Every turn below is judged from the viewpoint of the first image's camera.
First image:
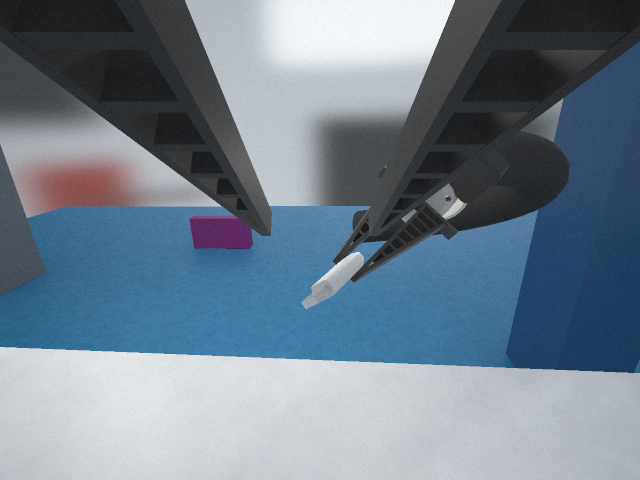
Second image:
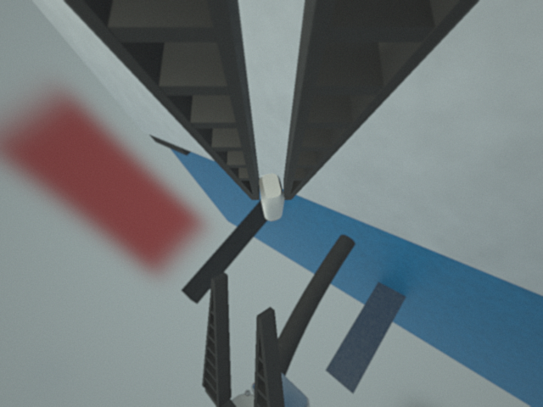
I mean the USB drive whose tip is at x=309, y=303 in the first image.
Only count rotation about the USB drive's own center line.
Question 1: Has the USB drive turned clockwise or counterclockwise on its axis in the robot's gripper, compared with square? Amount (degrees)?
12° clockwise

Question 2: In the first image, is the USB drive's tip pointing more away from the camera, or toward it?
toward

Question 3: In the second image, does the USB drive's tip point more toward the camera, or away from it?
away
